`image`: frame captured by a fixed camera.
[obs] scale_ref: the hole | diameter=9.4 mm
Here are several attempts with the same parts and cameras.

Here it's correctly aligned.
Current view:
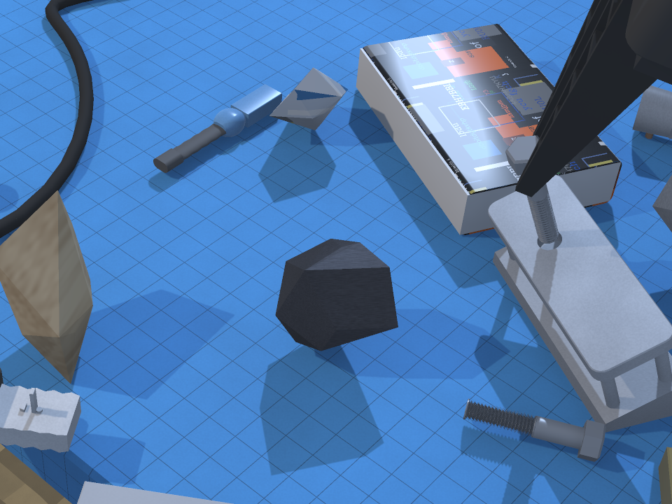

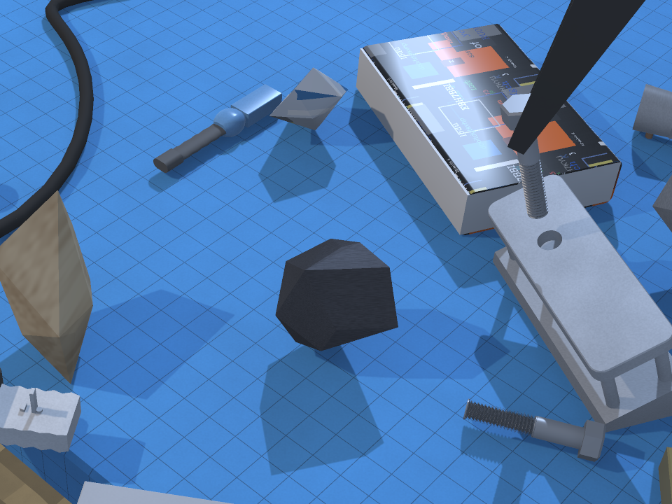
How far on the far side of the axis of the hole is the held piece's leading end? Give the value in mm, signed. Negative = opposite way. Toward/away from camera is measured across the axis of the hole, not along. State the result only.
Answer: 4
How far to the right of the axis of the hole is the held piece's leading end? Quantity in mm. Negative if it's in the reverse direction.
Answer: -2
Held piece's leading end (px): (537, 212)
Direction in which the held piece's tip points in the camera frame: [0.22, 0.75, 0.62]

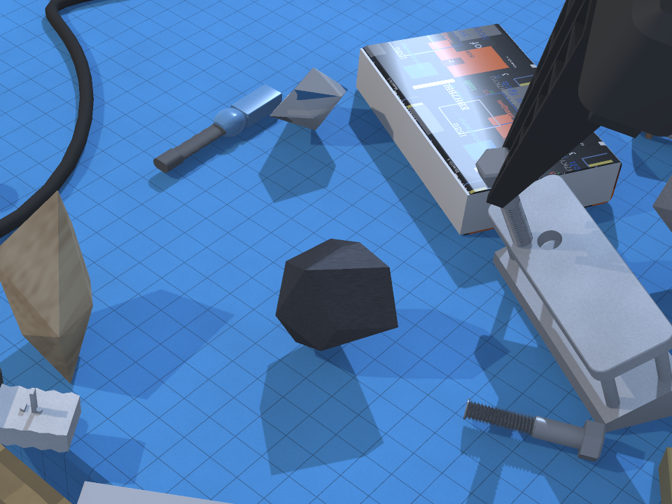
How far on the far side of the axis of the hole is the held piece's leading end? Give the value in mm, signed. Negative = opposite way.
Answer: 3
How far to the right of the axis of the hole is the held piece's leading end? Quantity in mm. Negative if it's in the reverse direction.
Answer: -10
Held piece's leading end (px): (522, 238)
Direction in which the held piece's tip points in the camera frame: [0.31, 0.54, 0.78]

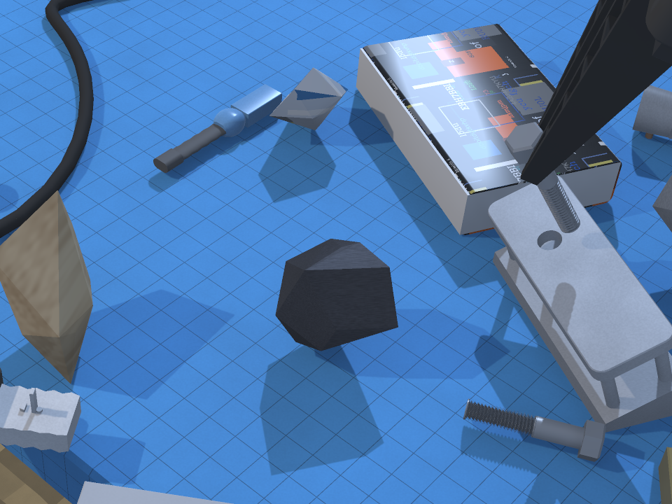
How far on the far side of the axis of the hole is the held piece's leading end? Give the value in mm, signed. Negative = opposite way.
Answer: -4
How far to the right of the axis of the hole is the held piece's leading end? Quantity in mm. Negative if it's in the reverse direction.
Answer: 9
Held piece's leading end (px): (570, 225)
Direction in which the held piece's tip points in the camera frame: [0.45, 0.61, 0.65]

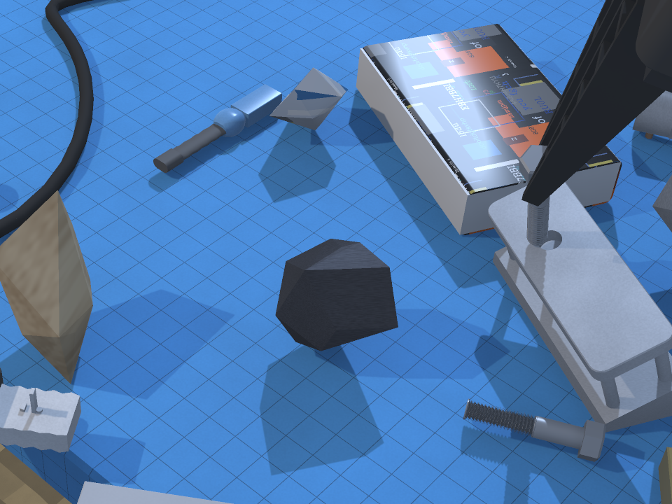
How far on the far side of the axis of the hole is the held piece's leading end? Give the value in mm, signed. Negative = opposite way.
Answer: 2
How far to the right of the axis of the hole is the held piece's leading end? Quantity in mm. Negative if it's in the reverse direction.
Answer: -4
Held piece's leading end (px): (537, 237)
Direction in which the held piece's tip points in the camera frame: [0.11, 0.54, 0.83]

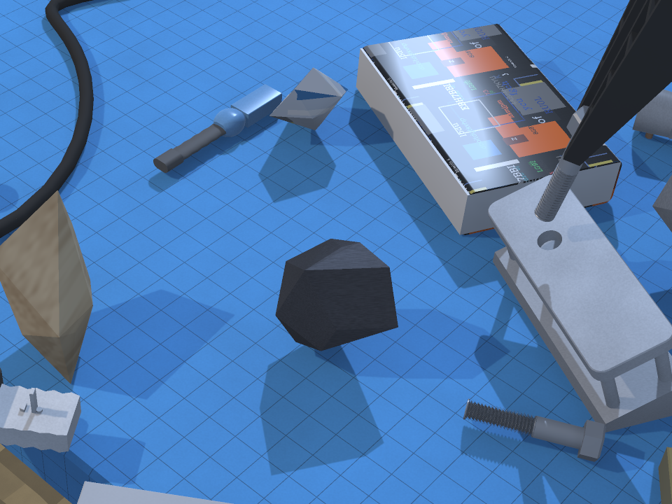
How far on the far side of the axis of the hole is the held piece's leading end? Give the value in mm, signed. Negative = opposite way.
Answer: 2
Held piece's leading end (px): (544, 214)
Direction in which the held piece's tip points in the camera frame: [-0.23, 0.65, 0.73]

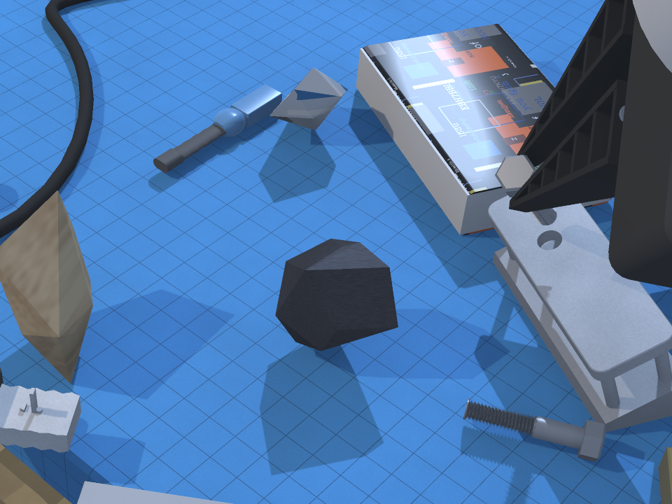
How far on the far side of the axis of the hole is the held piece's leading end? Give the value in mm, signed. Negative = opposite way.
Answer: 3
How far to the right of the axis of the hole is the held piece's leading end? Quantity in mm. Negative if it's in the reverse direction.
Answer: 1
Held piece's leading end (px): (546, 215)
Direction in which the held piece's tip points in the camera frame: [0.36, 0.27, 0.89]
